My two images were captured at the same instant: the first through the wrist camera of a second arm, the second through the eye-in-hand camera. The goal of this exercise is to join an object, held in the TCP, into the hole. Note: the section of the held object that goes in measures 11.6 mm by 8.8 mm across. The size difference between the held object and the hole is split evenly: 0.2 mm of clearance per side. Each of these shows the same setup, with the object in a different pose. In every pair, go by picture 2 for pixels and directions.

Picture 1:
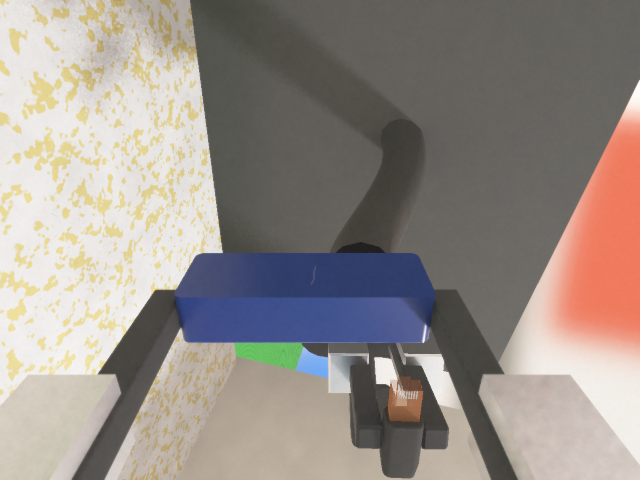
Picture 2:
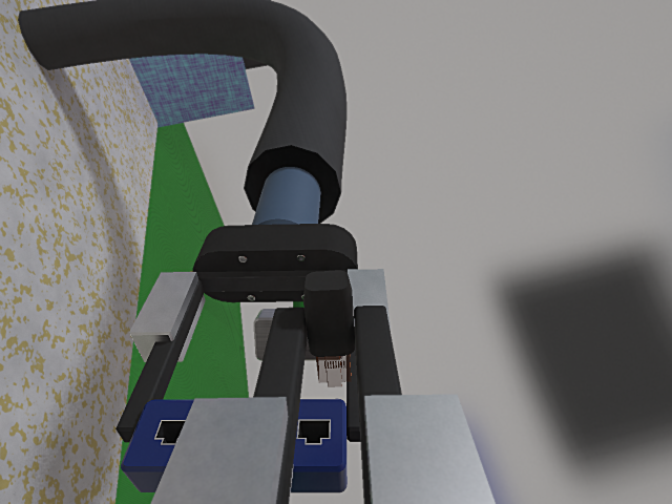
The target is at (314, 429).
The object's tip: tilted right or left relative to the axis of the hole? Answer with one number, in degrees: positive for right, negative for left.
0.6
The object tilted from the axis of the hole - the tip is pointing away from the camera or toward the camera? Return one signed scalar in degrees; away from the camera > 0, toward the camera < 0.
-9.9
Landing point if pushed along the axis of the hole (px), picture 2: (337, 415)

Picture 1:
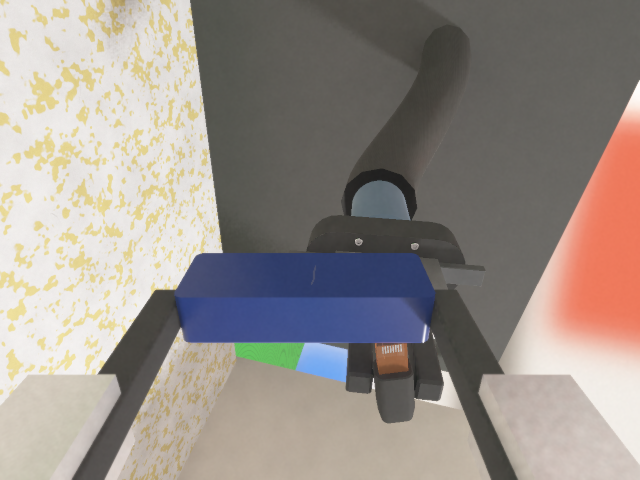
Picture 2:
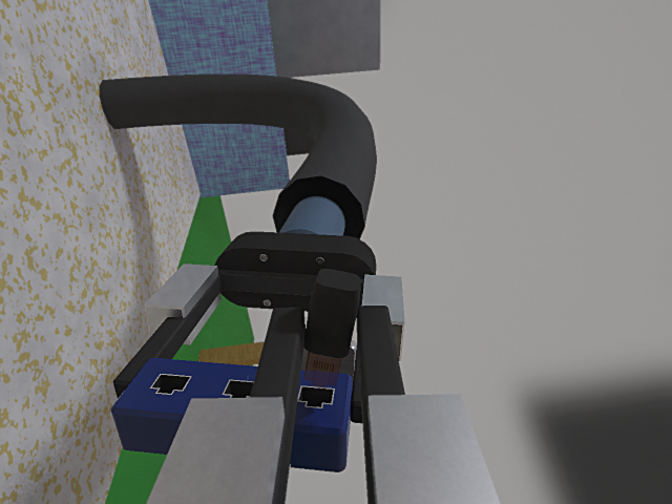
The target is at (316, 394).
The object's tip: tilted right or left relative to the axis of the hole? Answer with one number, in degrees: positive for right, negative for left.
-8.0
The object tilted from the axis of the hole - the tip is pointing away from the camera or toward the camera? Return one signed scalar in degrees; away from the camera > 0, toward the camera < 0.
1.8
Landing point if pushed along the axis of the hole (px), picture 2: (321, 395)

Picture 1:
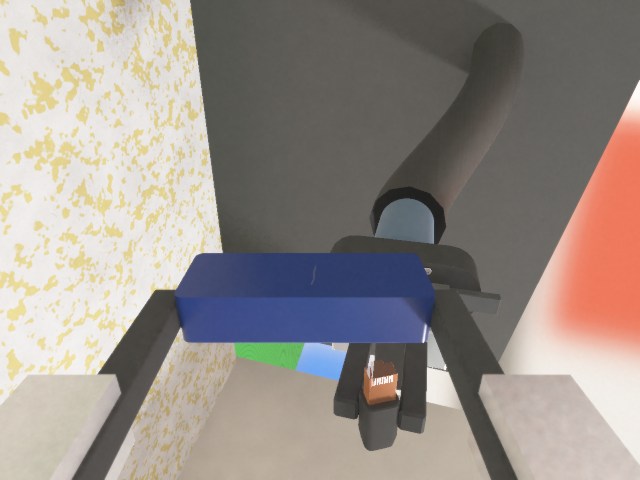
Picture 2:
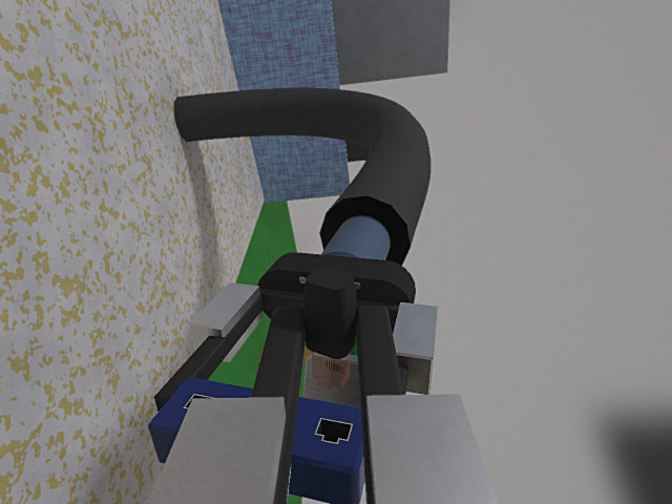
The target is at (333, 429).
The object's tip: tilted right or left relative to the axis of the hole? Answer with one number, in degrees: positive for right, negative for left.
-1.3
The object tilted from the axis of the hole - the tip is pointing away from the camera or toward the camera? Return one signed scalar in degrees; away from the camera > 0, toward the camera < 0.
1.0
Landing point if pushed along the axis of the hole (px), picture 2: (333, 425)
